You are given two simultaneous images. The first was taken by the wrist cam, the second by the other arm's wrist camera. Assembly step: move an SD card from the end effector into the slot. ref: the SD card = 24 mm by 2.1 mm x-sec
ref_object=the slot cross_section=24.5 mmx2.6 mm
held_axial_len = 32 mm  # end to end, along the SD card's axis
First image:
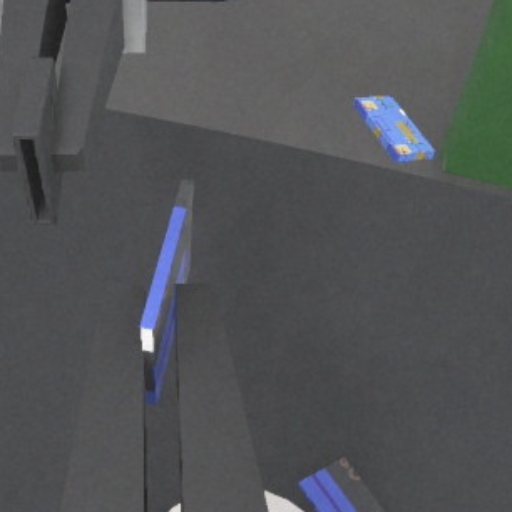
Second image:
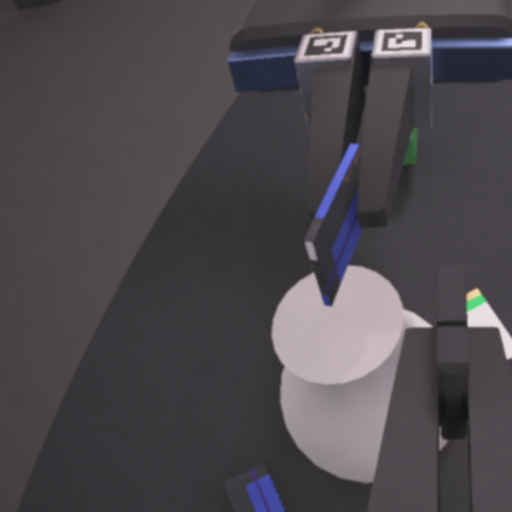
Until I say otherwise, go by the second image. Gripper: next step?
Swing the SD card's back end 11 degrees to the left and 6 degrees away from the viewer, pivoting on its leading end. Shift the SD card 29.5 mm to the right and 5.2 mm toward the viewer. Then push it straight in.
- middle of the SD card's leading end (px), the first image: [186, 225]
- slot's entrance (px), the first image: [35, 183]
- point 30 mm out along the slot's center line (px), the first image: [16, 314]
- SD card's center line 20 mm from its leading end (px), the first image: [164, 310]
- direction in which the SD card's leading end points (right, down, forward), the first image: [0.19, -0.73, 0.65]
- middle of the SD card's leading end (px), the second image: [318, 276]
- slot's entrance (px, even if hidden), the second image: [452, 308]
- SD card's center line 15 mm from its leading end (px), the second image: [339, 227]
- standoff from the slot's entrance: 10.1 mm
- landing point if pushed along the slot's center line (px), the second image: [312, 311]
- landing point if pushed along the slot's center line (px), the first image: [185, 185]
